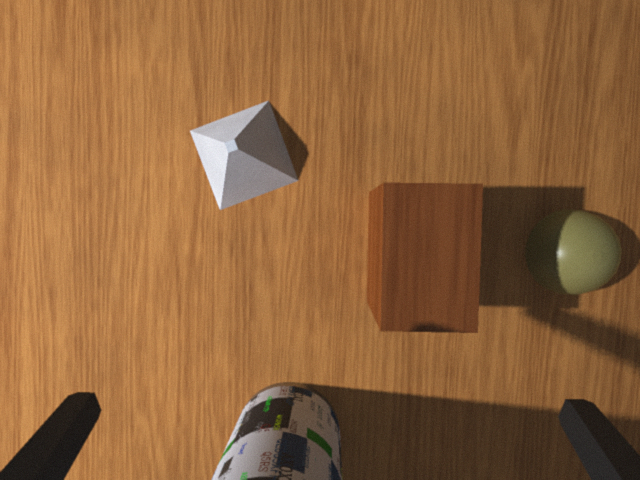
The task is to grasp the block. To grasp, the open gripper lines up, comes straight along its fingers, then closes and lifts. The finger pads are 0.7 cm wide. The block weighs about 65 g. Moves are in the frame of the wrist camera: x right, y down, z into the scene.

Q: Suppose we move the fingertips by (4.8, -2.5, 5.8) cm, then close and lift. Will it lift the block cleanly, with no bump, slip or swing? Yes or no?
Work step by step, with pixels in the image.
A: Open fingertips: (320, 266) and (597, 267)
Their height above the table: 5.9 cm
Way in: clear.
Between the pads: nothing. They close 0.5 cm short of it.
Answer: No
